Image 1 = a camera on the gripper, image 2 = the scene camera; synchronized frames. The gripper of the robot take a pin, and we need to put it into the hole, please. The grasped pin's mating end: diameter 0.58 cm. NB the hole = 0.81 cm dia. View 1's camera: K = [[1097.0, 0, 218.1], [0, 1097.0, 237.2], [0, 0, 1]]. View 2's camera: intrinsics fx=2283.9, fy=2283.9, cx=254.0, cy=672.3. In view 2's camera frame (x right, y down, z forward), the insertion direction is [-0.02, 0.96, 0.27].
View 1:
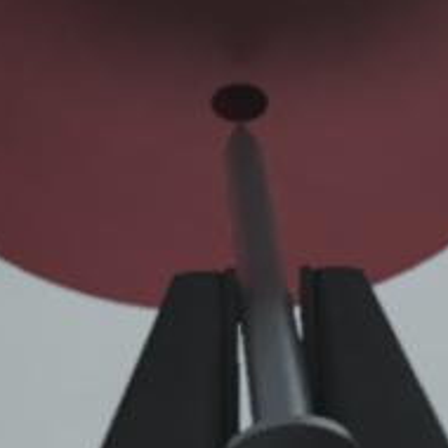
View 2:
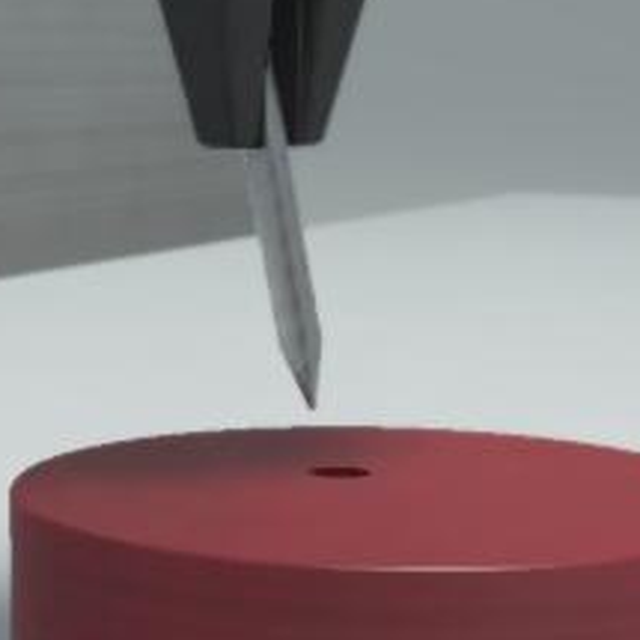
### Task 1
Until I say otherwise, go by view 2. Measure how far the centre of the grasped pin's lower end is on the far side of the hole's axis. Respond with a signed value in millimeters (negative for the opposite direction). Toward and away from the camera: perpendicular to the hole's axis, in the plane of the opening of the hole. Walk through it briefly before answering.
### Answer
View 2: tip at (313, 409), hole at (339, 472)
View 1: tip at (238, 123), hole at (239, 103)
Let g be the gap along the axis, d the offset away from view 2's camera, and s the offset to the right in view 2
s ≈ -3.6 mm
In view 2 it looks 8.0 mm out along the axis: 0.98 g + 0.18 d = 8.0
In view 1 it looks -0.1 mm across the axis (right is positive): 0.8 d + 0.6 s = -0.1
Solving: g = 7.7 mm, d = 2.6 mm
Answer: 2.6

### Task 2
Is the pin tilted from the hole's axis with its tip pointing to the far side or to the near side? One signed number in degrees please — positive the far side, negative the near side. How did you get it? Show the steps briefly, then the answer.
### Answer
If it were straight, the pin would be seen about 81° from end-on
It's seen about 95° from end-on
Its rear end leans 95 - 81 = 14° to the far side, so its tip points to the near side
Answer: -14

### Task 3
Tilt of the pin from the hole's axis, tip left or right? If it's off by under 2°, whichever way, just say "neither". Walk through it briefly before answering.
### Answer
Tip at (313, 409)
30 mm back along its center line: (271, 181)
If it were straight, that would be at (318, 173)
The difference has a component of 48.0 px left
At about 7.83 px/mm, that's 48.0 / 7.83 = 6.1 mm
Its rear end leans asin(6.1 / 30) = 12° that way, so its tip points right
Answer: right

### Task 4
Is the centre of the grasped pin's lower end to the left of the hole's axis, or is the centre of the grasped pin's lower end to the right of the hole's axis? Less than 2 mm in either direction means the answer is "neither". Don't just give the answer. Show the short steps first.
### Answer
Tip at (313, 409), hole at (339, 472)
Gap along the axis ≈ 7.6 mm
Pushed straight in, it lands at (311, 468)
Its miss has a component of 27.9 px left
Scale that way ≈ 7.71 px/mm
Offset = 27.9 / 7.71 = 3.6 mm
Answer: left
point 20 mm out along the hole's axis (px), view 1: (241, 218)
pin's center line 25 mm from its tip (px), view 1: (255, 235)
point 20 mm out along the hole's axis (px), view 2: (343, 316)
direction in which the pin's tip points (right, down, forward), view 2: [0.18, 0.98, 0.02]
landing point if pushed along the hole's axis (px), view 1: (238, 81)
